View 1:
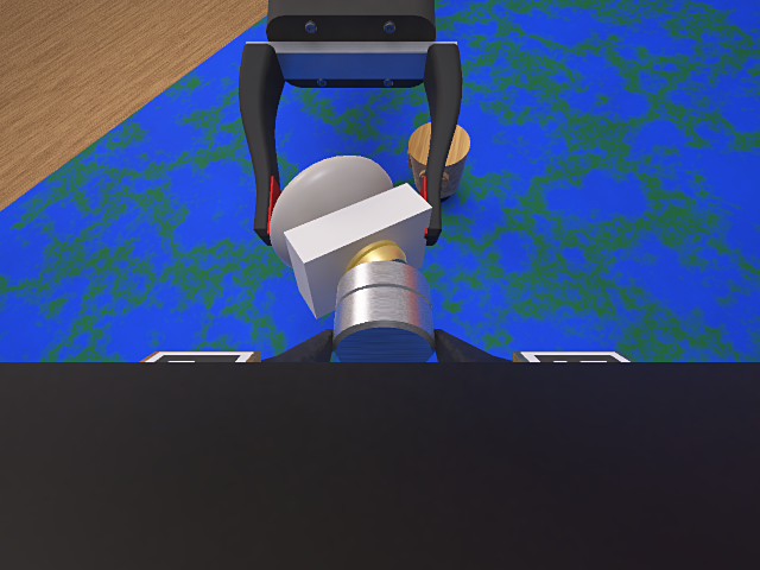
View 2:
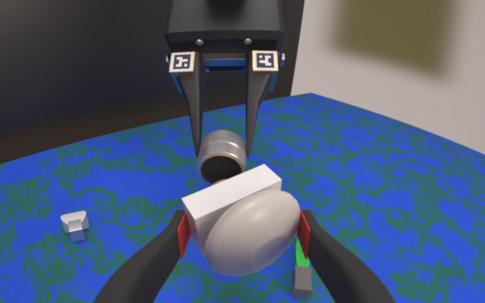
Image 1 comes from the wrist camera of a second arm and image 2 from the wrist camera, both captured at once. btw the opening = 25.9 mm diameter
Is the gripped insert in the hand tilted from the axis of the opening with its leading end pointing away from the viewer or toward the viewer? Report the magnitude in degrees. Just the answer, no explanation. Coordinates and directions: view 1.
4° away

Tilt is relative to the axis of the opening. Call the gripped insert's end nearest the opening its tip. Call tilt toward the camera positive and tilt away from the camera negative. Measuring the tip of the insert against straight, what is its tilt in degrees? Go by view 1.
-4°

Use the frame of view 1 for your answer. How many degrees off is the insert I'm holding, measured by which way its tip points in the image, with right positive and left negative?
32°

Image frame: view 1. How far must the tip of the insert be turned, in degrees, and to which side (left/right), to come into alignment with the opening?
32 degrees, left

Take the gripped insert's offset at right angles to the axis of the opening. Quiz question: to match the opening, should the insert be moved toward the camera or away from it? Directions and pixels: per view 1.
Toward it
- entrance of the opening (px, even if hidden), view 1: (383, 291)
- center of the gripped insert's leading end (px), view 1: (384, 280)
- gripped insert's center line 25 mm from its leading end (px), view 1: (351, 238)
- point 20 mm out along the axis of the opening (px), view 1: (383, 249)
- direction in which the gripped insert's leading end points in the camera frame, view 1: [0.53, 0.68, -0.50]
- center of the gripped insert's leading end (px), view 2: (220, 193)
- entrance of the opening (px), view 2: (221, 171)
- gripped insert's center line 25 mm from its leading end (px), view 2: (241, 220)
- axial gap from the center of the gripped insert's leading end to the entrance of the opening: 11.5 mm
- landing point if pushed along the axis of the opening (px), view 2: (221, 180)
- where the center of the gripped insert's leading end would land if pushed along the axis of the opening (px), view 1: (384, 304)

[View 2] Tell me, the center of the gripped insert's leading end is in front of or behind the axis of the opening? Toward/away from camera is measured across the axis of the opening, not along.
behind
